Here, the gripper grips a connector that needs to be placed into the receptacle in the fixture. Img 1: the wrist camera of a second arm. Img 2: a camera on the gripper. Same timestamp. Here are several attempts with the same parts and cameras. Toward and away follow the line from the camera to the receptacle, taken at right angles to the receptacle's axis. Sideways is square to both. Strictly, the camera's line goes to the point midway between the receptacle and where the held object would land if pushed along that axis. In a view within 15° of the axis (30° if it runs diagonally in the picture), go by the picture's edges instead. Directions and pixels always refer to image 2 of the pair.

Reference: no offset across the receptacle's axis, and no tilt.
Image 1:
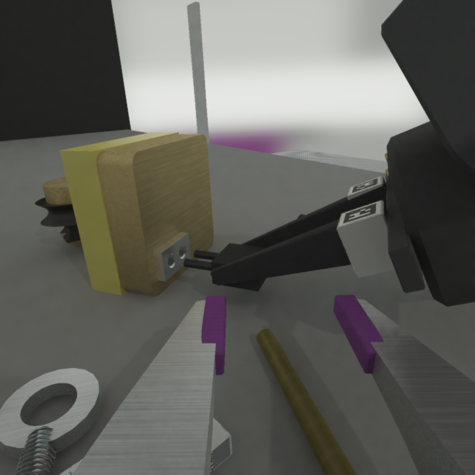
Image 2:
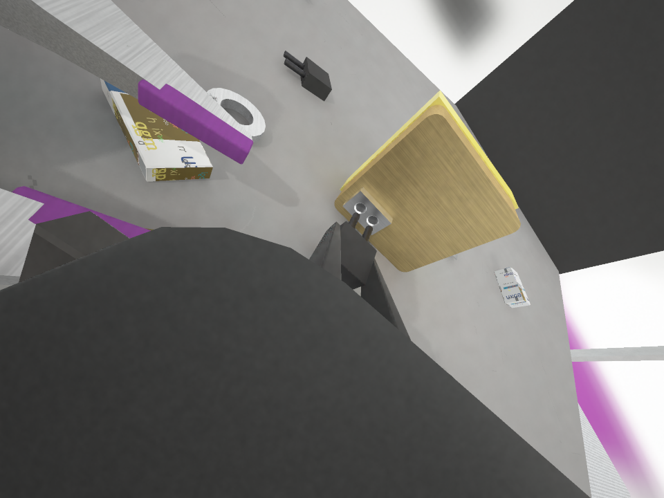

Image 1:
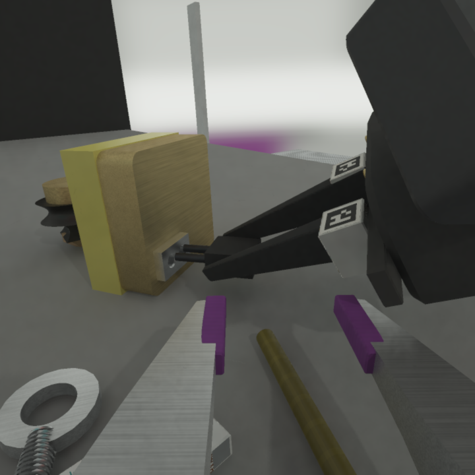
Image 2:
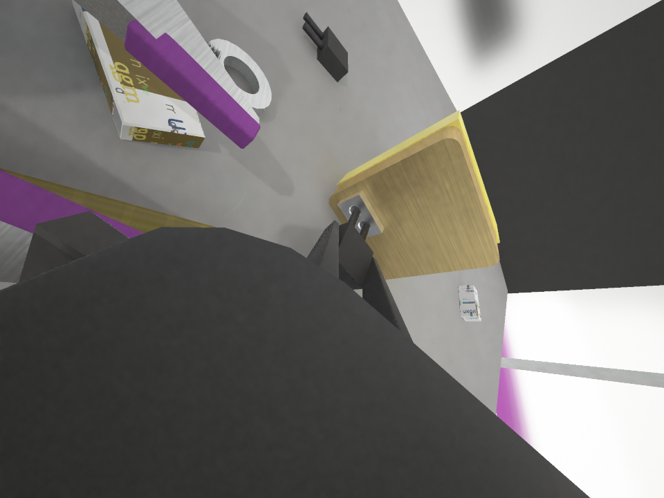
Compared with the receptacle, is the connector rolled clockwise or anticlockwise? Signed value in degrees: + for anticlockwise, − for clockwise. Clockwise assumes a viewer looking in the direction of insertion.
-1
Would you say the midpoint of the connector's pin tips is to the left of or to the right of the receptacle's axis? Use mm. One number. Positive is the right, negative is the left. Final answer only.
1.2
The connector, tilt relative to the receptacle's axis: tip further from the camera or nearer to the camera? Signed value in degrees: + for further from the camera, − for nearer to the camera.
-4
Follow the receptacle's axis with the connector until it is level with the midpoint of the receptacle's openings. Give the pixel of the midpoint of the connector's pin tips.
x=363, y=216
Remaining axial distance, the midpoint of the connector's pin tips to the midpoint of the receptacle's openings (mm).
2.8 mm
